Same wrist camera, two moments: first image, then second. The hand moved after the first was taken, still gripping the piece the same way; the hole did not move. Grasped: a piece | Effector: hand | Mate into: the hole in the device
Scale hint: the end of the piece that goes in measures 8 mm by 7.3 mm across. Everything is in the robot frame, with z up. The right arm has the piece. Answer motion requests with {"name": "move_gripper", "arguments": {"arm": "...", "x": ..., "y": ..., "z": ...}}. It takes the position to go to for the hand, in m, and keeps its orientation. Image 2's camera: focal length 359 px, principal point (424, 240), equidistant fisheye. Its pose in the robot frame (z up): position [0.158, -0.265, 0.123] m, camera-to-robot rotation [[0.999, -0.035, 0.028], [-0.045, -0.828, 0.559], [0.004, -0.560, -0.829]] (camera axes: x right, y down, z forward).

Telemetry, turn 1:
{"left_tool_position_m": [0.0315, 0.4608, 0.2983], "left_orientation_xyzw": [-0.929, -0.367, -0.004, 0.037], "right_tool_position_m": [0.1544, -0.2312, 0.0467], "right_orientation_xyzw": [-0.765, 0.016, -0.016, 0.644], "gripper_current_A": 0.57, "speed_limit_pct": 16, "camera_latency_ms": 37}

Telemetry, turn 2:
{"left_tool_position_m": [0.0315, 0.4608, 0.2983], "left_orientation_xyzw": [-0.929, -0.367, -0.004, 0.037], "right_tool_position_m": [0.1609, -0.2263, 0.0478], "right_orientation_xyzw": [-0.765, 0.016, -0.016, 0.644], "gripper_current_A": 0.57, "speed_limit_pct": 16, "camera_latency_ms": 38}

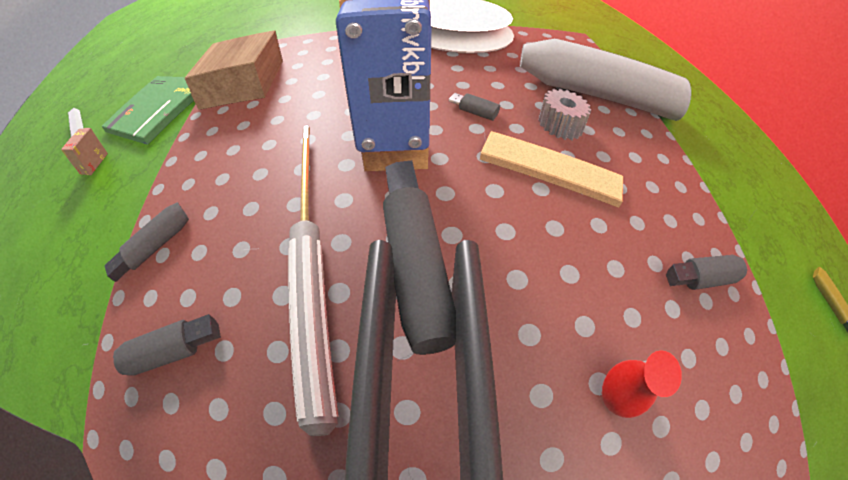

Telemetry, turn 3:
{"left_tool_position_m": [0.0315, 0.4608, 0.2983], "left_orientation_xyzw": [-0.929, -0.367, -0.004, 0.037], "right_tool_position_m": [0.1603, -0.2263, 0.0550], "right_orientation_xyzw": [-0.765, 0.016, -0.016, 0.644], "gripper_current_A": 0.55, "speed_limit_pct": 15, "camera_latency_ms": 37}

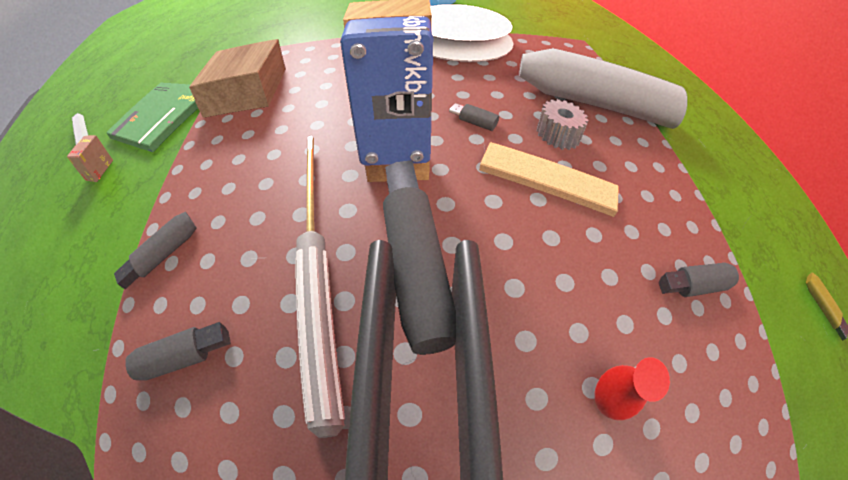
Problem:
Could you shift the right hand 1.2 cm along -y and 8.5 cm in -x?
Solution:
{"name": "move_gripper", "arguments": {"arm": "right", "x": 0.0753, "y": -0.2383, "z": 0.0550}}
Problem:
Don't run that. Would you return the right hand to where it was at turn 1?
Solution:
{"name": "move_gripper", "arguments": {"arm": "right", "x": 0.1544, "y": -0.2312, "z": 0.0467}}
